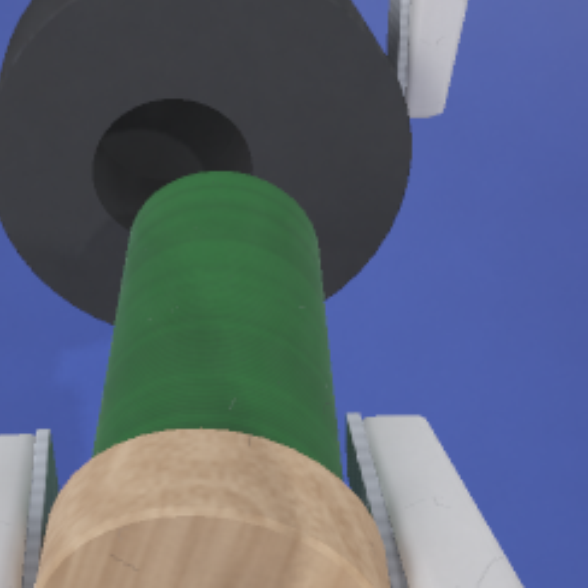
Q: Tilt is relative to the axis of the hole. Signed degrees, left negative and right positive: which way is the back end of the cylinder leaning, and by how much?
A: -6°
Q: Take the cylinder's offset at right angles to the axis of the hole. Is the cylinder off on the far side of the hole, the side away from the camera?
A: No
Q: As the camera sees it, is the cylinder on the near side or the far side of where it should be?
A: the near side
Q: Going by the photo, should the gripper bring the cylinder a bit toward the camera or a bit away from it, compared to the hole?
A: A bit away from the camera, 3 mm.
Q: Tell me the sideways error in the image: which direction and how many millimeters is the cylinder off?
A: Right, 6 mm
